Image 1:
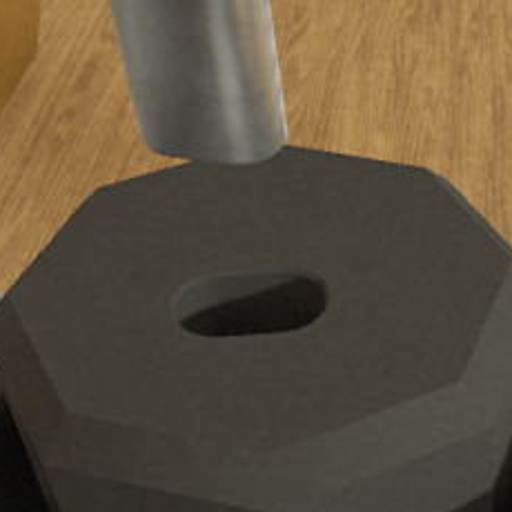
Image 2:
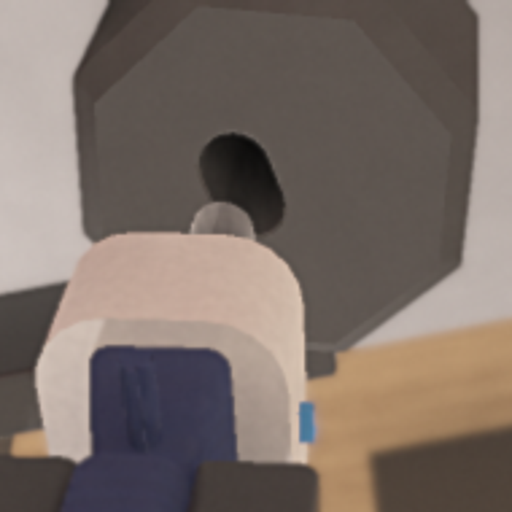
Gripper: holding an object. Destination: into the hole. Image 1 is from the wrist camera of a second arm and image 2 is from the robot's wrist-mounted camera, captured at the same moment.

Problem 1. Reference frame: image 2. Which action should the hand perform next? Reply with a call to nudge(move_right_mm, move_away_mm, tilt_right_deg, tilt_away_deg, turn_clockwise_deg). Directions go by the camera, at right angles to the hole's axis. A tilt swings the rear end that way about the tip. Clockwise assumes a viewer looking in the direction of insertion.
nudge(0.2, 0.3, 0, 0, -19)
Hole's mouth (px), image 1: (250, 301)
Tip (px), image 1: (214, 138)
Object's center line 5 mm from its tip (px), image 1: (198, 51)
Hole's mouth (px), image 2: (242, 186)
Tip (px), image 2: (224, 248)
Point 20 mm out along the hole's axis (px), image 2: (212, 311)
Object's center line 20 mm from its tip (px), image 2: (190, 391)
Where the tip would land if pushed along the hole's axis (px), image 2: (240, 182)
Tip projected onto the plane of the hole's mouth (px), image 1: (244, 301)
